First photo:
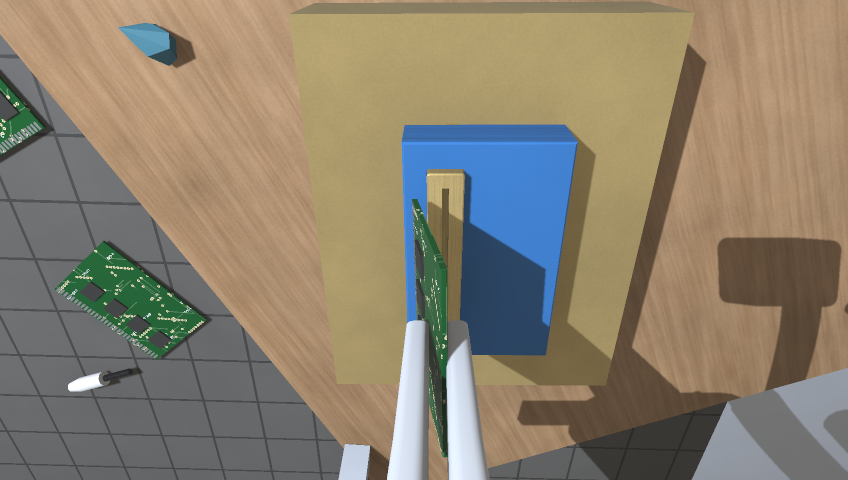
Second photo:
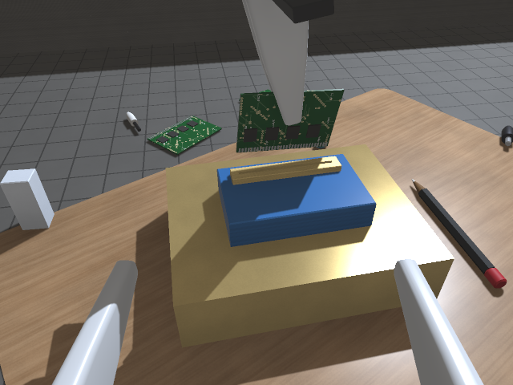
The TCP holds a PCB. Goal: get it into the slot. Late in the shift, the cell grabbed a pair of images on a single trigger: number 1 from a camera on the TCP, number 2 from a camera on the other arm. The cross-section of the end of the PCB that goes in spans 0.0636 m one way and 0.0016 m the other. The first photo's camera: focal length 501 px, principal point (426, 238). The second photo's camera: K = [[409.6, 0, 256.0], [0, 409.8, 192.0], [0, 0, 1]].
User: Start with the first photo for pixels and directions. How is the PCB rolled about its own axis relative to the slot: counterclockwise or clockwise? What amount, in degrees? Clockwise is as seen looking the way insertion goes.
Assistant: 1° counterclockwise
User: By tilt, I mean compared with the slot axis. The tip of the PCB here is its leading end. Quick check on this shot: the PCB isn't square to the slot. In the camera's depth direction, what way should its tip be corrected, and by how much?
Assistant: Toward the camera, 4°
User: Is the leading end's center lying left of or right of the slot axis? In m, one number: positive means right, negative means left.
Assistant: -0.0095
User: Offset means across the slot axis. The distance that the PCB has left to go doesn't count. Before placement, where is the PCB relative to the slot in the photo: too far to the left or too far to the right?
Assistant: It's too far to the left.
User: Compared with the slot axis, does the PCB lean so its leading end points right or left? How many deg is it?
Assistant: 11° left
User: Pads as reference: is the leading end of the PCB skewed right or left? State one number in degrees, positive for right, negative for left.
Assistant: -11
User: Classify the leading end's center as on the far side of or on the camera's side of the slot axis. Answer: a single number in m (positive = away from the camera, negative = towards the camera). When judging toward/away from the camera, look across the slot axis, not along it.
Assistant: +0.0003
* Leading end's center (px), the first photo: (417, 284)
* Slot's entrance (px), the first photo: (444, 270)
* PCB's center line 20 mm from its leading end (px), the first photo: (427, 317)
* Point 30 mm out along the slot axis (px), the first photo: (446, 324)
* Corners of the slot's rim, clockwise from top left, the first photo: (442, 189), (449, 189), (446, 338), (440, 338)
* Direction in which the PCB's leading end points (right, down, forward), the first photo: [-0.18, -0.44, 0.88]
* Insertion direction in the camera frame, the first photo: [0.01, -0.50, 0.87]
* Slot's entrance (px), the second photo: (286, 167)
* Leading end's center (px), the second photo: (282, 148)
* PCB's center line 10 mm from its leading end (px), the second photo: (284, 137)
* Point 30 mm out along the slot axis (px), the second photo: (288, 127)
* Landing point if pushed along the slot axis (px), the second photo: (282, 159)
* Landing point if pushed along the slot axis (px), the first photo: (418, 270)
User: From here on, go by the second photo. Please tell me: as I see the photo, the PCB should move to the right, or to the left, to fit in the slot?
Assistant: To the right
